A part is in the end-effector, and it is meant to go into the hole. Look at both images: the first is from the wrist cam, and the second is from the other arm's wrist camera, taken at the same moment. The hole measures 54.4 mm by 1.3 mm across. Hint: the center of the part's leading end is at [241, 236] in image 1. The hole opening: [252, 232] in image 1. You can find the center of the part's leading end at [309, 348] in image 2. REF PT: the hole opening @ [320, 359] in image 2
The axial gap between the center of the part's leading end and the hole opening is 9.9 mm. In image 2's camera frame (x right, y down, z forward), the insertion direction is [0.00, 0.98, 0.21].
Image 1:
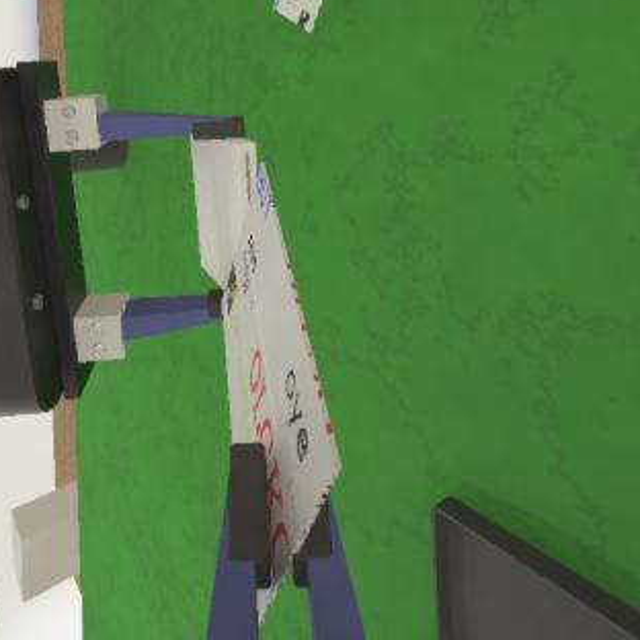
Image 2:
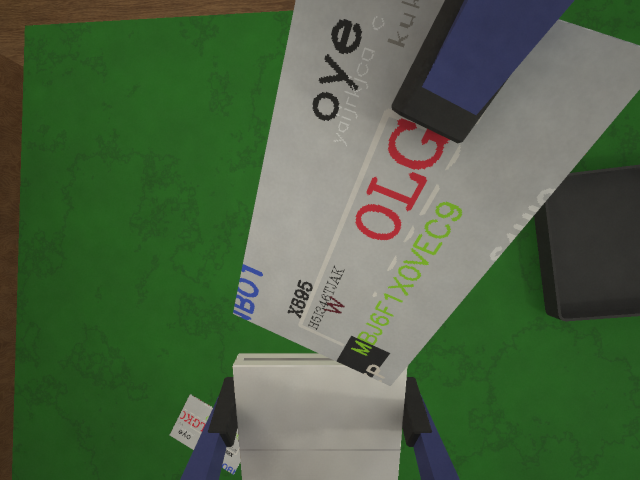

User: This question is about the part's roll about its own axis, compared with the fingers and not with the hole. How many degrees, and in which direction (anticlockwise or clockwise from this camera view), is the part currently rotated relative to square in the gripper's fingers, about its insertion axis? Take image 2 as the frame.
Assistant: 16.5°, clockwise

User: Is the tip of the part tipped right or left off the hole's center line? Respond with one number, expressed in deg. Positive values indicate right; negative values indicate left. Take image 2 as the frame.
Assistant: -17.4

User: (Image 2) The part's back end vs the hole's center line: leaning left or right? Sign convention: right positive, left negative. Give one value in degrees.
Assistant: +17.4

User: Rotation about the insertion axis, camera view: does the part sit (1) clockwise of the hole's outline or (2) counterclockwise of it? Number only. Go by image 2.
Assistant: 1

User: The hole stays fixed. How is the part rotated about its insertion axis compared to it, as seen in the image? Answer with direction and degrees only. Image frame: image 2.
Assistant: clockwise 12.3 degrees

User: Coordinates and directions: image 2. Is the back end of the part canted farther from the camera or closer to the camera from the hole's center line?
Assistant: closer

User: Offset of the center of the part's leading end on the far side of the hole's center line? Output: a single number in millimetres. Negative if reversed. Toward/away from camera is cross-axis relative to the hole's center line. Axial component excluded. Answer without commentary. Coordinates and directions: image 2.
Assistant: -8

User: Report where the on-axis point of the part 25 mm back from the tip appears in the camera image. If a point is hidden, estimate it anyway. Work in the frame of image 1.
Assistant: [249, 295]

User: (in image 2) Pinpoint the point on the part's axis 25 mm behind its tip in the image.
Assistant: [336, 291]

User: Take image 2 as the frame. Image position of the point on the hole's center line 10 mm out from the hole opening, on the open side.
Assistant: [320, 333]

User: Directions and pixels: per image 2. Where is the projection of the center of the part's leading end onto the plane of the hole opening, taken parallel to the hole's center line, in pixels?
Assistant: [310, 375]

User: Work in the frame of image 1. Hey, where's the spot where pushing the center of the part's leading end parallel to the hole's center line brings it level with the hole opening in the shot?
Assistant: [229, 227]
